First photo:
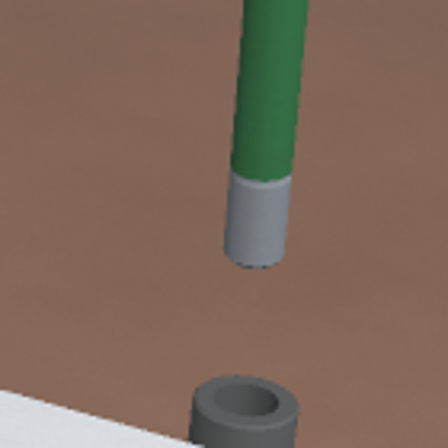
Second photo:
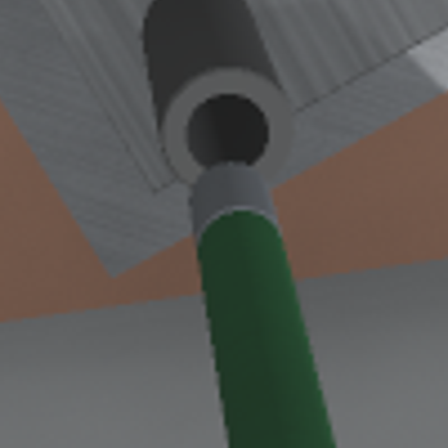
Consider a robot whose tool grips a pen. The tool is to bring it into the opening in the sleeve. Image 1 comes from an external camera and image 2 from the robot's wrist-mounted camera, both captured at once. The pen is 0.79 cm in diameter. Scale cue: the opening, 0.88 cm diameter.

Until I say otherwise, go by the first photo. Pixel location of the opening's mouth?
[246, 400]
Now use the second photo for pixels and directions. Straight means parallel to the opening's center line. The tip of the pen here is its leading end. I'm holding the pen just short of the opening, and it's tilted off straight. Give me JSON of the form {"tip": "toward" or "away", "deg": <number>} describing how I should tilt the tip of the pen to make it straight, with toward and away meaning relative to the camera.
{"tip": "away", "deg": 4}
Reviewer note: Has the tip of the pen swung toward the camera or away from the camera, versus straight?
The tip has swung 4° toward the camera.
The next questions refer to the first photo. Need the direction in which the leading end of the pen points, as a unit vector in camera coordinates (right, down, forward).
[-0.06, 0.81, 0.59]
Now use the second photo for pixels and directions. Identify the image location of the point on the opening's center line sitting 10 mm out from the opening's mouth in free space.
[234, 160]
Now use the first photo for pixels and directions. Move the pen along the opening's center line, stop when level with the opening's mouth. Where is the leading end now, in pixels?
[235, 398]
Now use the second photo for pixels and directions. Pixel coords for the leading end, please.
[229, 197]
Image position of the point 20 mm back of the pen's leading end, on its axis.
[246, 280]
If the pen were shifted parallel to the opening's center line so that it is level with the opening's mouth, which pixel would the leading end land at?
[213, 138]
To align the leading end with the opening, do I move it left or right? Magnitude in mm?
1 mm right
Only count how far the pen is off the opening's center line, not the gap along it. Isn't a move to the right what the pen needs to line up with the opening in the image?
Yes
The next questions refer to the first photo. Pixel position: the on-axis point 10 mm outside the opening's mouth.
[254, 333]
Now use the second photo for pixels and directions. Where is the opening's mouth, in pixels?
[227, 134]
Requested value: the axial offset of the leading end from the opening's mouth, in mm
21
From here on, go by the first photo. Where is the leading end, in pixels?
[253, 257]
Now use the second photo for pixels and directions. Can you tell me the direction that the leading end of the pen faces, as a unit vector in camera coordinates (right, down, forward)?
[0.00, -0.41, 0.91]
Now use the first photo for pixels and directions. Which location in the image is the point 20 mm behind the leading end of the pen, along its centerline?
[265, 118]
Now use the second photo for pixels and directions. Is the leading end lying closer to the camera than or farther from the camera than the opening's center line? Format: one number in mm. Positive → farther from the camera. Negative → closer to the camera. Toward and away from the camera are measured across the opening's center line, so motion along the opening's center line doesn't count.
0
